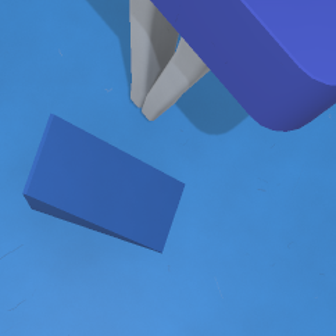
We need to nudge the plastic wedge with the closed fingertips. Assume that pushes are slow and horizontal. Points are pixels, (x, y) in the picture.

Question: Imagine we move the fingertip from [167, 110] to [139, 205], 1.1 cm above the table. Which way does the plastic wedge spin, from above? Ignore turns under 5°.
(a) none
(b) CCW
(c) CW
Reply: c
